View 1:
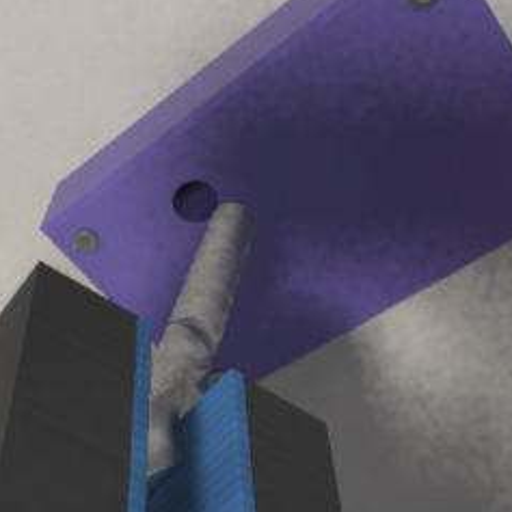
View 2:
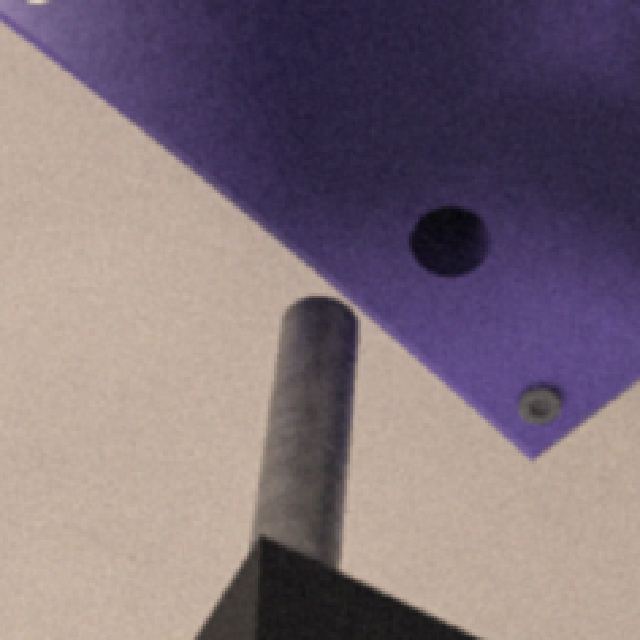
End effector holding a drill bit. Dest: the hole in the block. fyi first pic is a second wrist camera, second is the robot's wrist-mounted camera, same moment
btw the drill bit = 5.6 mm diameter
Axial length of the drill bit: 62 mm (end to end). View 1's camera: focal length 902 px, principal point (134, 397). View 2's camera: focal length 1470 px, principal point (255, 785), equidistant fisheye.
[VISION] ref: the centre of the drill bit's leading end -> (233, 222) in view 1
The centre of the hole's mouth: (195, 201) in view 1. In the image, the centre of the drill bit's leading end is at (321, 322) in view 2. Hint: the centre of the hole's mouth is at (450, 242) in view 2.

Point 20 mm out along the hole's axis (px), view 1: (185, 272)
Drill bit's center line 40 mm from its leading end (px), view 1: (163, 416)
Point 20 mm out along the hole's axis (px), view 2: (463, 355)
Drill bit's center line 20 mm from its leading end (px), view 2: (299, 513)
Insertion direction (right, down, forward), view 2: [0.06, -0.73, 0.68]
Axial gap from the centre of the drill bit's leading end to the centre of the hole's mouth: 24 mm
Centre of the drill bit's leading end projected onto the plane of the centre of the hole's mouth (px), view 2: (327, 189)
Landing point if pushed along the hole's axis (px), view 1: (238, 140)

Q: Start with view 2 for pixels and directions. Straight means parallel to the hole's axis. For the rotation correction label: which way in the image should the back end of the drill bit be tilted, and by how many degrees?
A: Right, 2.9°

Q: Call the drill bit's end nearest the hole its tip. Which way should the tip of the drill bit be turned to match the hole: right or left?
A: Left

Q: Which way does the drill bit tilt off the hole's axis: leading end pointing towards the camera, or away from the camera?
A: Towards

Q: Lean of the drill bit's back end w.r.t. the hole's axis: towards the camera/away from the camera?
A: Away

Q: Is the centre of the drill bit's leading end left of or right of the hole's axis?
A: Left

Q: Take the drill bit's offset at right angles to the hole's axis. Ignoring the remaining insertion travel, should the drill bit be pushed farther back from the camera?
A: Yes.

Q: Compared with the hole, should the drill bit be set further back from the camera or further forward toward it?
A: Further back
